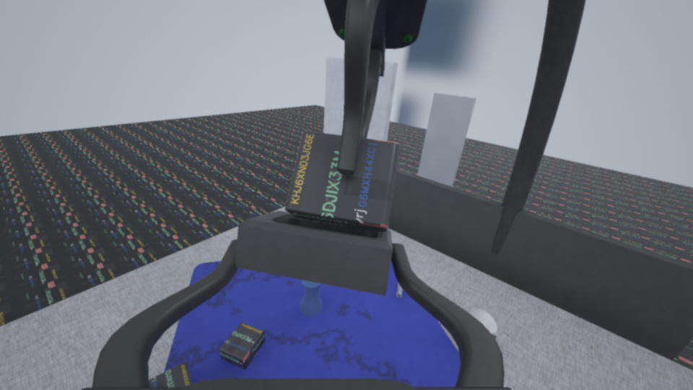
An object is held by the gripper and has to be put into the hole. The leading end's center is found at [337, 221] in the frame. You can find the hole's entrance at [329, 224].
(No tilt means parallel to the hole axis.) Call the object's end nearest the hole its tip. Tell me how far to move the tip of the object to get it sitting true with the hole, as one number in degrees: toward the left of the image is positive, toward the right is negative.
-3°

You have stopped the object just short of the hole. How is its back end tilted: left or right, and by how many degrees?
Right, 3°

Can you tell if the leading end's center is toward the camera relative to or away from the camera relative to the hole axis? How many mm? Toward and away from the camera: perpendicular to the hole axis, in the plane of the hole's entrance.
Can't tell exactly from this view: somewhere between 17.0 mm toward and 6.0 mm toward. I'd look again from closer, or from another side.

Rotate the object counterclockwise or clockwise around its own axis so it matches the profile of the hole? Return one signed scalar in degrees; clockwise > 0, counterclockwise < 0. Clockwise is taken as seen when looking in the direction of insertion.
1

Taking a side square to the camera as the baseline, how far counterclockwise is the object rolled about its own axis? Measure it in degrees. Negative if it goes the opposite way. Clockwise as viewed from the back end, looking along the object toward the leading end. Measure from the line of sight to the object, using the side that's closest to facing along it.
-8

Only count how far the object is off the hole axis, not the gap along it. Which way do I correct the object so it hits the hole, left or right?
left

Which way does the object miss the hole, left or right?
right

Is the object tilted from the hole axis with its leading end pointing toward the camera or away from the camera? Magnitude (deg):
Toward, 17°
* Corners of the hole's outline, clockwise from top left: [272, 220], [291, 214], [379, 227], [377, 237]
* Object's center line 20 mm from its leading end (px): [345, 179]
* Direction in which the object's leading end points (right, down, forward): [-0.18, 0.96, -0.23]
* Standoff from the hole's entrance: 3.5 mm
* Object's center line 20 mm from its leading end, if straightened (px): [343, 177]
